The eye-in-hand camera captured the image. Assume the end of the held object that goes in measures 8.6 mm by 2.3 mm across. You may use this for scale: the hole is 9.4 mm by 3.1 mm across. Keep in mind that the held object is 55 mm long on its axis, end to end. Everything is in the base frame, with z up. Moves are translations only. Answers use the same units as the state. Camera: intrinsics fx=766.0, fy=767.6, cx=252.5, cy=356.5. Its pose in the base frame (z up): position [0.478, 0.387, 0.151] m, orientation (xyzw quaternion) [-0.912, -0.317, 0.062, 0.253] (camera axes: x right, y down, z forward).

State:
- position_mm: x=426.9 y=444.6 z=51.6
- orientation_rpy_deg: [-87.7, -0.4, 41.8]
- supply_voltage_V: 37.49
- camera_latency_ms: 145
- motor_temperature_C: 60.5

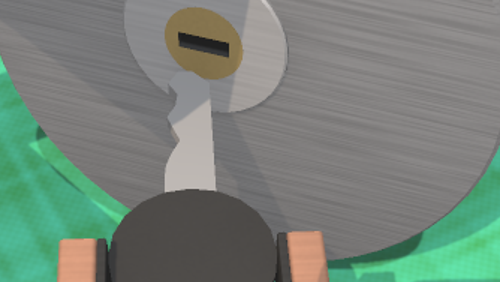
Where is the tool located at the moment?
x=426.9 y=444.6 z=51.6
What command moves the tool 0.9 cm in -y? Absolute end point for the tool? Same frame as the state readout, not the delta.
x=426.9 y=435.6 z=51.6
